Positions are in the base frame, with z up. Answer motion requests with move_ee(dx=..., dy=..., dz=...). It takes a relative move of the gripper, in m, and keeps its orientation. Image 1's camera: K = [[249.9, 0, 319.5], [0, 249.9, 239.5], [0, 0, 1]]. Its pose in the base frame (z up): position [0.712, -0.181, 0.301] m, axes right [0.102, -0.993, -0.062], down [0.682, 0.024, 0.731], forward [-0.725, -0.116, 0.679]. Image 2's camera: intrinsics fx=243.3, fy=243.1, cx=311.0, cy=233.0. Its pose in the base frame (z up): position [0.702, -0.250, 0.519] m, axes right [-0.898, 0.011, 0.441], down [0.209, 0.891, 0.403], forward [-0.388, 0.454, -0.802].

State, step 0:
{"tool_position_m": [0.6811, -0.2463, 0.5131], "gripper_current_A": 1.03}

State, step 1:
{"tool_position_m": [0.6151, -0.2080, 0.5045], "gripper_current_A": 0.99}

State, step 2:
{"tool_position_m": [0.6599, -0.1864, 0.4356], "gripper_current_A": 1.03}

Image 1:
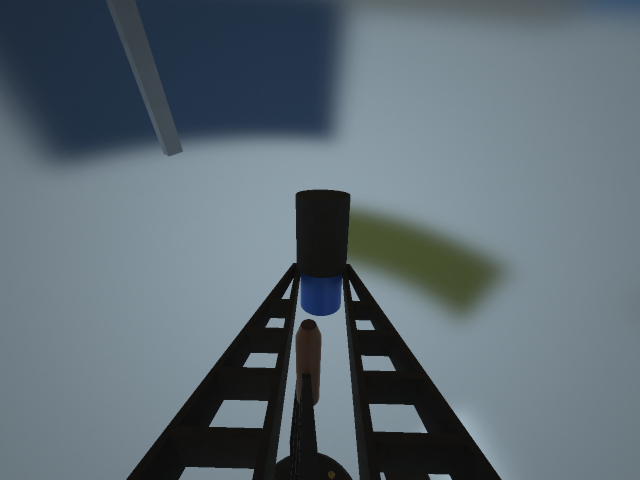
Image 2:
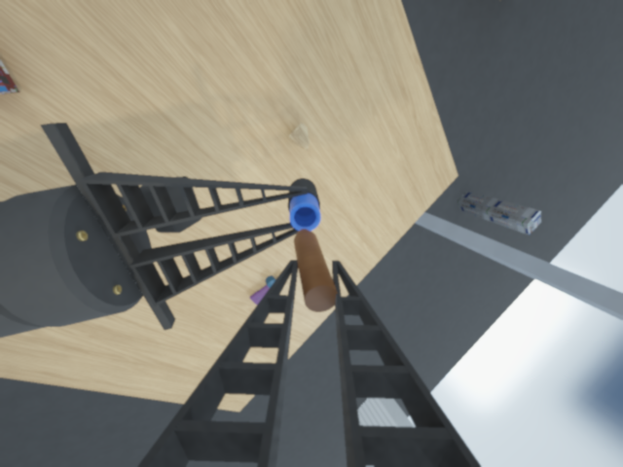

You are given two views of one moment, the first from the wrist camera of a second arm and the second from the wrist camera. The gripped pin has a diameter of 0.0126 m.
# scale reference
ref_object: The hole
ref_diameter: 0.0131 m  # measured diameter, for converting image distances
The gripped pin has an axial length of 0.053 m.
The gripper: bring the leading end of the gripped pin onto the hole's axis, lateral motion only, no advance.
move_ee(dx=-0.0013, dy=-0.0056, dz=0.0005)
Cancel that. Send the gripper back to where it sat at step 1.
move_ee(dx=-0.0448, dy=-0.0216, dz=0.0689)
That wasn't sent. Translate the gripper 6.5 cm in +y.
move_ee(dx=0.0000, dy=0.0650, dz=0.0000)
